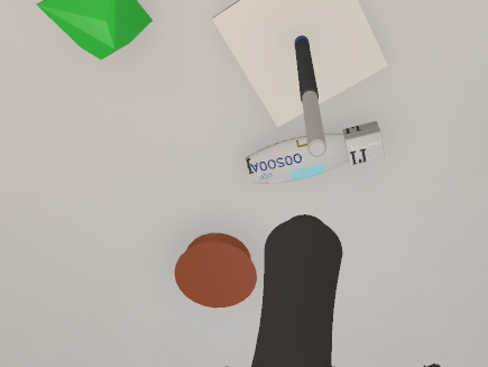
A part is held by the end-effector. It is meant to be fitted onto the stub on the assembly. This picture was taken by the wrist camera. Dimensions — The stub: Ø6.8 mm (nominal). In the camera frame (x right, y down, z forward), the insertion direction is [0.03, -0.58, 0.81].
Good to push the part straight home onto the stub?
Not yet. Tilt the part's back end 5° right and 4° away from the camera, pivoting on its leading end. Move the part 7 mm right and 8 mm away from the camera. Then push it straight on.
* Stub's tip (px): [317, 149]
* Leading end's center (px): [304, 234]
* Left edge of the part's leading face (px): [282, 236]
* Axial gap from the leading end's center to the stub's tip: 67 mm
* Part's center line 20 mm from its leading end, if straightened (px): [308, 282]
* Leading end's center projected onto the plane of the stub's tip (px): [296, 132]
